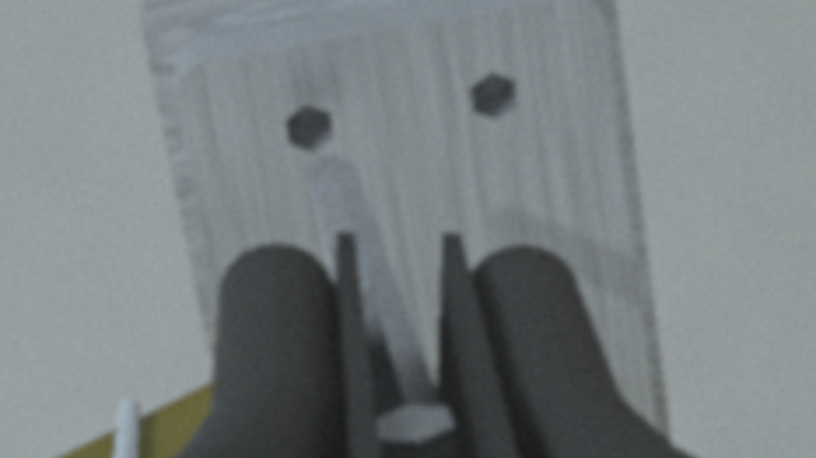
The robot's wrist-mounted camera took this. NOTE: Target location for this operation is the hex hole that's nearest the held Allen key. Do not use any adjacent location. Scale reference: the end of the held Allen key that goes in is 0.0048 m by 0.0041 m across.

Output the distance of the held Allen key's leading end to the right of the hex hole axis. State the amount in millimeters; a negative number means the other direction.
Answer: 1.4
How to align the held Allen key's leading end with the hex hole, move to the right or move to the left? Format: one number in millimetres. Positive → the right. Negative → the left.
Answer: -1.4
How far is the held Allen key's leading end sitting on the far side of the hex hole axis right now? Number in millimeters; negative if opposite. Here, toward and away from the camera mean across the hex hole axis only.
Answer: 0.5
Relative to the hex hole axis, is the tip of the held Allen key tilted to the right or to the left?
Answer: Left
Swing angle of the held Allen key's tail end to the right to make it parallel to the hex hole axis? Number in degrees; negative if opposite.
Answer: -2
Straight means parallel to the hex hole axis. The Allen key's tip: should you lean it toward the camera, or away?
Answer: toward
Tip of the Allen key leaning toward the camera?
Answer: No
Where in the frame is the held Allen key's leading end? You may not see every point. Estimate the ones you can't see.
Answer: [332, 176]
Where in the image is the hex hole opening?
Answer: [309, 128]
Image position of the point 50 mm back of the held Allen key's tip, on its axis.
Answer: [399, 397]
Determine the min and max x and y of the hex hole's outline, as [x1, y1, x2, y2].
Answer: [285, 105, 334, 152]
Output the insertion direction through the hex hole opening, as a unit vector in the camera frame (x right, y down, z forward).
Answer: [-0.04, -0.26, 0.96]
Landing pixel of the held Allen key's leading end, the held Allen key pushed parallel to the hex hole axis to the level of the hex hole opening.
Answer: [325, 131]
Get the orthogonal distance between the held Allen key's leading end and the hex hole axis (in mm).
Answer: 1.5 mm
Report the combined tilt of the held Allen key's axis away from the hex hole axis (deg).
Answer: 10°
